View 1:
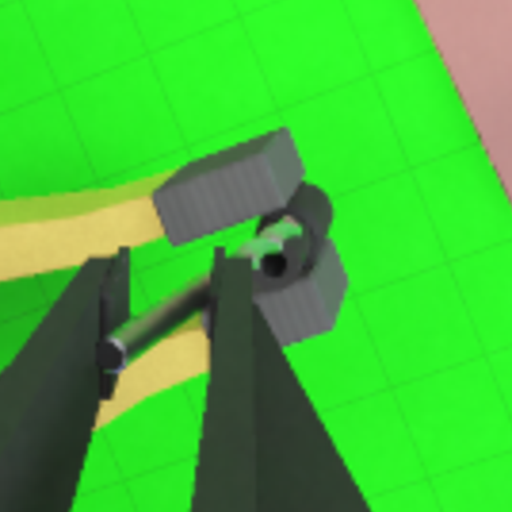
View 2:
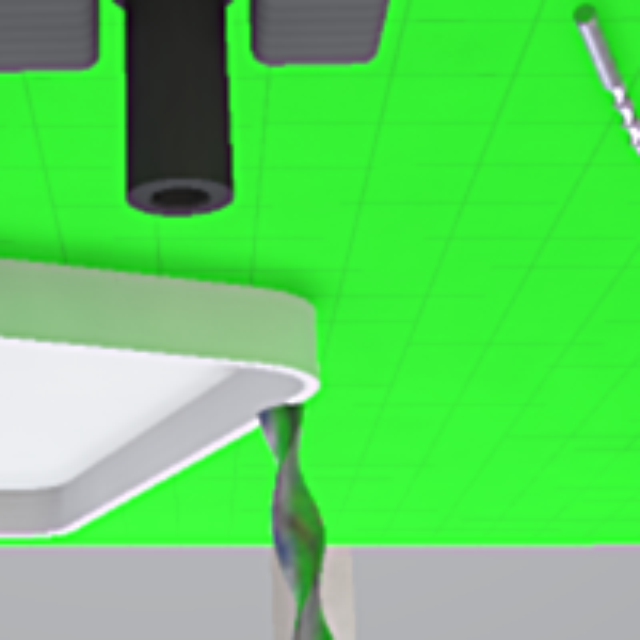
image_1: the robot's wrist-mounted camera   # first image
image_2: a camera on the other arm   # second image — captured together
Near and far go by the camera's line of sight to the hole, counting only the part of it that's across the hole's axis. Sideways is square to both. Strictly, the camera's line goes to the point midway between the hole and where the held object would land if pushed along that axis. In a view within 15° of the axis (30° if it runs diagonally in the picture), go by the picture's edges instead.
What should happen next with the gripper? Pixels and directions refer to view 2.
Swing the held cutter's back end 4 deg left and 9 deg away from the camera, pivoting on its leading end. Shift the held cutter 6 mm left and 7 mm toward the camera. Then push it straight in.
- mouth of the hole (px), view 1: (273, 265)
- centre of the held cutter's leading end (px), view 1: (293, 226)
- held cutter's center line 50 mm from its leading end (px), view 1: (112, 354)
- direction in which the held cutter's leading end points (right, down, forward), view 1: [0.32, -0.10, 0.94]
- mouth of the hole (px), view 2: (180, 198)
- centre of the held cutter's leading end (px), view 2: (281, 409)
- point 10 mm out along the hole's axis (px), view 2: (184, 366)
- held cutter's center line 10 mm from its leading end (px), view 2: (305, 581)
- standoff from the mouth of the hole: 11 mm
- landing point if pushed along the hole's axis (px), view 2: (270, 232)
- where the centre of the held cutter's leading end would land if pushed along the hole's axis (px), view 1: (303, 206)
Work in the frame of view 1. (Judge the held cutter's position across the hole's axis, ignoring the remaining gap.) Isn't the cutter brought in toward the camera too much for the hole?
Yes
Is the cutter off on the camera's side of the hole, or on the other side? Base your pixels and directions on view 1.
the camera's side
